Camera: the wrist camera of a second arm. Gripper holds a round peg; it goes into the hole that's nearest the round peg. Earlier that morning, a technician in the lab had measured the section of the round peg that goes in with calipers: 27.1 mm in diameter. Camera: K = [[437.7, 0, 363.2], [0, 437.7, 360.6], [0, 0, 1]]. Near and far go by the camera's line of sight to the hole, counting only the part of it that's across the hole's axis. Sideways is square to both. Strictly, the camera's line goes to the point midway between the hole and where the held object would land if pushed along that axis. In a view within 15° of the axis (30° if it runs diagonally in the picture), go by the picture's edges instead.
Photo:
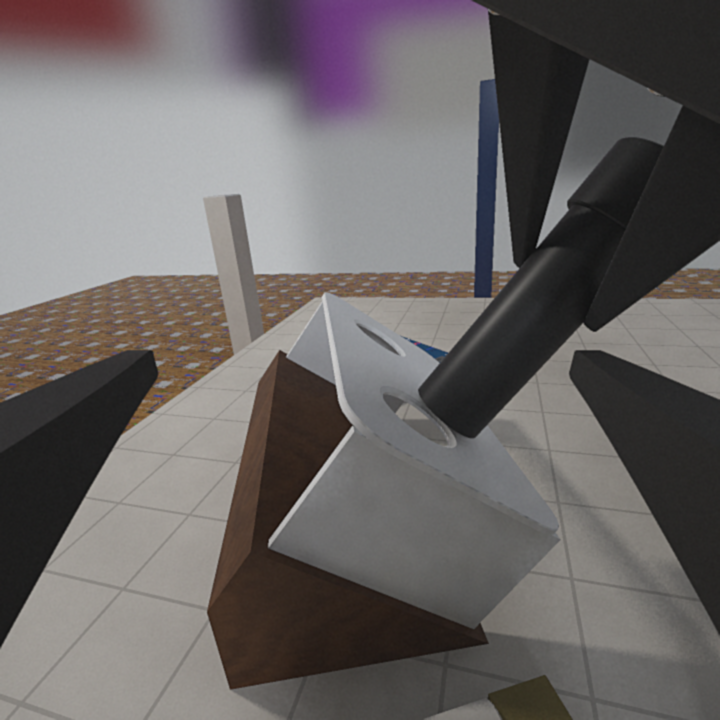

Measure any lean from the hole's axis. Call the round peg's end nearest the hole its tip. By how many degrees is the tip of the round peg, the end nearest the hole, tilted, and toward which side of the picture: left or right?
2.9° to the left

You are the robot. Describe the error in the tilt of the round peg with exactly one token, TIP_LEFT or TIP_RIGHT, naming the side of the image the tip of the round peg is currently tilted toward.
TIP_LEFT

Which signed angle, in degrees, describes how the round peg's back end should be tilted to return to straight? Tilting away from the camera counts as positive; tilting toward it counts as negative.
+2.8°

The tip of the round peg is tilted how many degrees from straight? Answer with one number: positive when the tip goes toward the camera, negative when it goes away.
-2.8°

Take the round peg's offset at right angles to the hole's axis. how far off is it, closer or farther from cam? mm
farther, 16.1 mm

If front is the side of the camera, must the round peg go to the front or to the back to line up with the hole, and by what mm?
To the front, 16.1 mm.

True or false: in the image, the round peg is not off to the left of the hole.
True

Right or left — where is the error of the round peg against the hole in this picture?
Right
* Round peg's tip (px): [447, 411]
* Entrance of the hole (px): [418, 415]
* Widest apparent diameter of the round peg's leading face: 75 px
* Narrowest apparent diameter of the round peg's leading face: 20 px
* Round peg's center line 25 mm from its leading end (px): [492, 360]
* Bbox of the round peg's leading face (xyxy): [418, 386, 476, 438]
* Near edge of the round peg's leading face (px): [441, 420]
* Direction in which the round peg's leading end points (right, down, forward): [-0.58, 0.75, 0.30]
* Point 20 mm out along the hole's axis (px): [454, 368]
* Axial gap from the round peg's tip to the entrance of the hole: 3.4 mm
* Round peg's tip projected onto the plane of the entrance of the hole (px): [441, 418]
